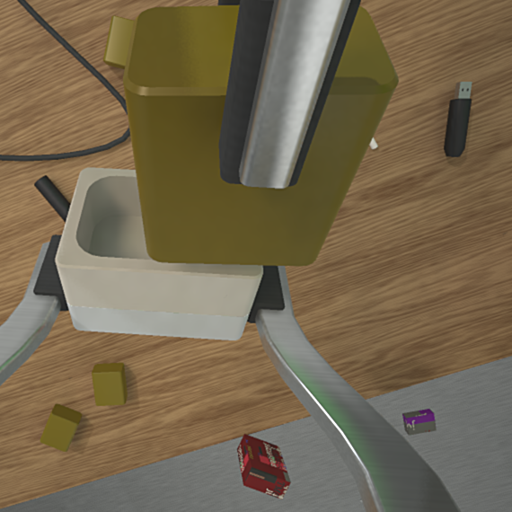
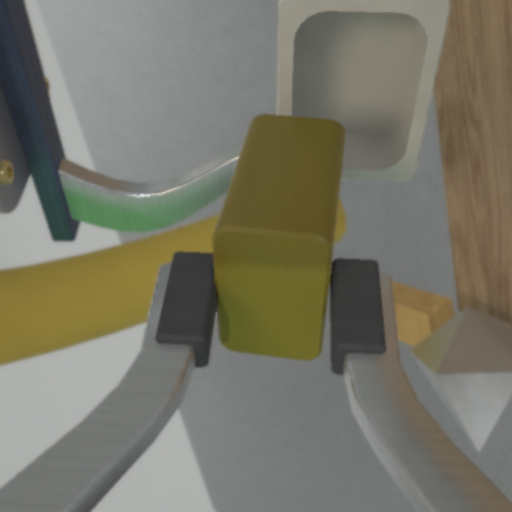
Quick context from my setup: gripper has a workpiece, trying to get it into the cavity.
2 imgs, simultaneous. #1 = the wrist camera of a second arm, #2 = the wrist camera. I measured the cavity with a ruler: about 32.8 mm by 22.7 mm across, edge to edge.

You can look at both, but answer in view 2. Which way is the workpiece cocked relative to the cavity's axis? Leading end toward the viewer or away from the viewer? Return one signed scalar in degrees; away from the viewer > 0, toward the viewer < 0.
4.0
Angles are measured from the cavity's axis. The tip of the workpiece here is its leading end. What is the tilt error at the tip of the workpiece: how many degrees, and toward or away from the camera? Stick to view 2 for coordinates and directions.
4.0° away from the camera
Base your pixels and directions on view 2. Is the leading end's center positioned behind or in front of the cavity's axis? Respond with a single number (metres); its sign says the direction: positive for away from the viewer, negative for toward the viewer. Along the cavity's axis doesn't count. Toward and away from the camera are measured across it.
0.011
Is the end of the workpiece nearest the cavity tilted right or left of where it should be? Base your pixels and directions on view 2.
right
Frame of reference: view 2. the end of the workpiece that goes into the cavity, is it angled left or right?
right
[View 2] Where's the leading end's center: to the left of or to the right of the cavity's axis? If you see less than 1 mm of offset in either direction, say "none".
left
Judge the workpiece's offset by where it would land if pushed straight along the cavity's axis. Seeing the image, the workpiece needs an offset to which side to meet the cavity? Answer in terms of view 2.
The right
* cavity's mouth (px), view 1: [162, 215]
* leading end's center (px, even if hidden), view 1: [229, 223]
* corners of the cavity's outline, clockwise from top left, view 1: [91, 174], [240, 182], [248, 265], [70, 254]
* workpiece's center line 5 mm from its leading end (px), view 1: [232, 204]
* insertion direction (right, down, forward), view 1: [-0.02, 0.65, 0.76]
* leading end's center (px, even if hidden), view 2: [295, 179]
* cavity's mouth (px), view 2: [353, 98]
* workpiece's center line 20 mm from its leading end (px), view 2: [280, 249]
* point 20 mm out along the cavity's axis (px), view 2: [358, 165]
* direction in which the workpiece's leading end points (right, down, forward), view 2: [0.16, -0.66, 0.74]
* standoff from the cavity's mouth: 0.010 m
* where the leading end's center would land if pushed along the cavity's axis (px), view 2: [296, 148]
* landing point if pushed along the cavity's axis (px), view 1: [222, 258]
